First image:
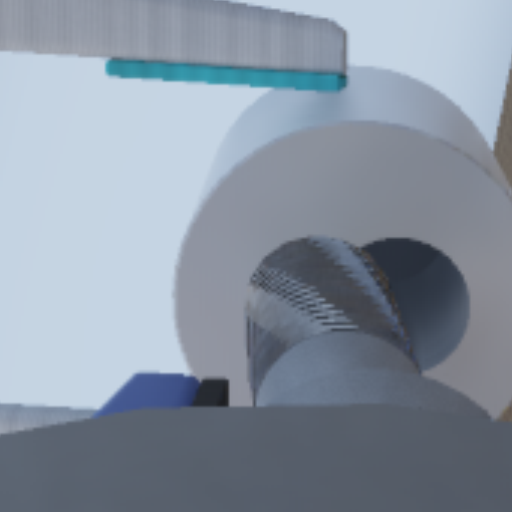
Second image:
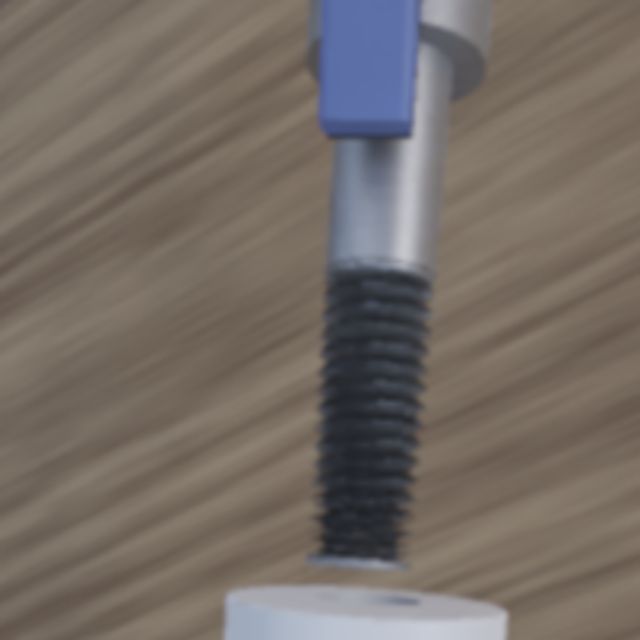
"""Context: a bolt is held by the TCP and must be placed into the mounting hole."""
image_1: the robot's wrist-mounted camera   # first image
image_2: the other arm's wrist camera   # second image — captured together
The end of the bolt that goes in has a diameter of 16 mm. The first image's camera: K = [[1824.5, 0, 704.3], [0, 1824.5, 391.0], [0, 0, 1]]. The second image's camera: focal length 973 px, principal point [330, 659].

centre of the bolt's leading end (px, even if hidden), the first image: [317, 304]
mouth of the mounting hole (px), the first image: [398, 307]
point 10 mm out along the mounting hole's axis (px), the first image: [401, 329]
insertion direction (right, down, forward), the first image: [-0.19, -0.28, 0.94]
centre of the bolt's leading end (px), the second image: [358, 567]
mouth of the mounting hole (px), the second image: [369, 598]
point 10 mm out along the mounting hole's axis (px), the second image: [373, 533]
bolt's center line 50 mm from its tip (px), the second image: [385, 207]
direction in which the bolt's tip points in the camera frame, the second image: [-0.07, 0.99, 0.10]
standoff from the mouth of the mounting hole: 5 mm
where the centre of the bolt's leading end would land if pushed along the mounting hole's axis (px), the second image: [355, 604]
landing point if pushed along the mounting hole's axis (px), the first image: [318, 292]
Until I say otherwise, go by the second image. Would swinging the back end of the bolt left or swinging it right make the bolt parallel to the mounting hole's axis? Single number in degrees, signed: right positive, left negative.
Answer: -1
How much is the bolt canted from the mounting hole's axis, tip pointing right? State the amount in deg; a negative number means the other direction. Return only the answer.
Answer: -1
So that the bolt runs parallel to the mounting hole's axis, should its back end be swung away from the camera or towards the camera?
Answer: towards
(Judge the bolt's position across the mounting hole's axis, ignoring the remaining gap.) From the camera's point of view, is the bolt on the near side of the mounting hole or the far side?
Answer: The near side.
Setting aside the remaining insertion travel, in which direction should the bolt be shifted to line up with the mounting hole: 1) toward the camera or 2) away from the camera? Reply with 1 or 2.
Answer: 2
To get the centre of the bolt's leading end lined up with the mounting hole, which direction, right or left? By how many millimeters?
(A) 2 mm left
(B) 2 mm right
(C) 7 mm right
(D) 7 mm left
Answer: B
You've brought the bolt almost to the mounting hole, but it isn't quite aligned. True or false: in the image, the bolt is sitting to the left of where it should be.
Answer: True
